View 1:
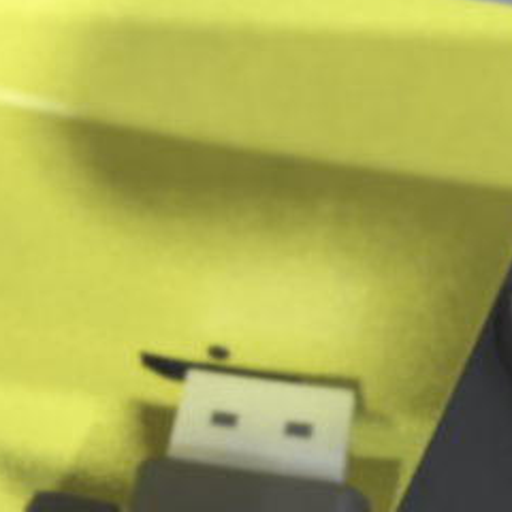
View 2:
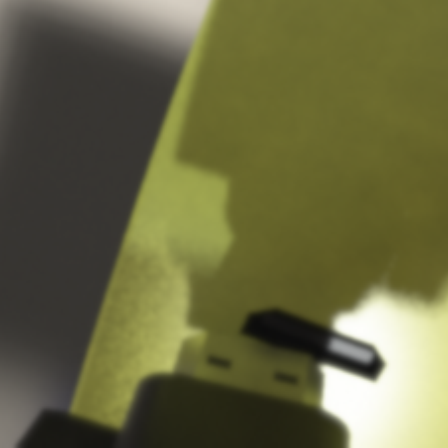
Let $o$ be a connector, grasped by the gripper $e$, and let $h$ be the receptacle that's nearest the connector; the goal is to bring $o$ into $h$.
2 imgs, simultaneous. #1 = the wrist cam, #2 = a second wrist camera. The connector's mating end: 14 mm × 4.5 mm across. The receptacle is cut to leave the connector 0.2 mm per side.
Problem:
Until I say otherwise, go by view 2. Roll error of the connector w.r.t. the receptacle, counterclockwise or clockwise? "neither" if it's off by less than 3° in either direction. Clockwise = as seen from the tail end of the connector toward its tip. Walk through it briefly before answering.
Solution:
Across its tip, its midline runs from [182, 341] to [325, 375]
Matched to the receptacle, that would run from [184, 333] to [322, 382]
So it's rolled about 8° counterclockwise
So: counterclockwise
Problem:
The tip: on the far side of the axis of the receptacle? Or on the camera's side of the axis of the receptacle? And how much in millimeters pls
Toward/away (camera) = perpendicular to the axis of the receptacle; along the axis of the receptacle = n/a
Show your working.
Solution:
View 2: tip at [254, 359], receptacle at [316, 343]
View 1: tip at [272, 391], receptacle at [219, 377]
Let g be the gap along the axis, d the offset away from view 2's camera, and s the offset to the right in view 2
s ≈ -5.4 mm
In view 2 it looks 2.7 mm out along the axis: 0.64 g + 0.77 d + 0.04 s = 2.7
In view 1 it looks 0.2 mm out along the axis: 0.9 g - 0.43 d + 0.11 s = 0.2
Solving: g = 1.9 mm, d = 2.2 mm
So: 2.2 mm to the far side
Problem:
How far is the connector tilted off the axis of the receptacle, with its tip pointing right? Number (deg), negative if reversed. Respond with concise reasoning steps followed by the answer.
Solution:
Tip at [254, 359]
10 mm back along its center line: [239, 429]
If it were straight, that would be at [234, 430]
The difference has a component of 5.1 px right
At about 11.75 px/mm, that's 5.1 / 11.75 = 0.4 mm
Its tail end leans asin(0.4 / 10) = 2° that way, so its tip points left
So: -2
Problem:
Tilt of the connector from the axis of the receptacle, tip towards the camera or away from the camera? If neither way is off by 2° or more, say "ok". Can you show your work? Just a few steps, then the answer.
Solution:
If it were straight, the connector would be seen about 41° from end-on
It's seen about 40° from end-on
Its tail end leans 41 - 40 = 1° towards the camera, so its tip points away from the camera
So: ok
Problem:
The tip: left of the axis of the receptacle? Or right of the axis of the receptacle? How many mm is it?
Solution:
5.4 mm left
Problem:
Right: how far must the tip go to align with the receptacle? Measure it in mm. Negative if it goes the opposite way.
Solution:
5.4
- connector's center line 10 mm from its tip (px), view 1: [252, 497]
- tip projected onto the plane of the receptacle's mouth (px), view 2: [257, 346]
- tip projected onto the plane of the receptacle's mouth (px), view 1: [275, 371]
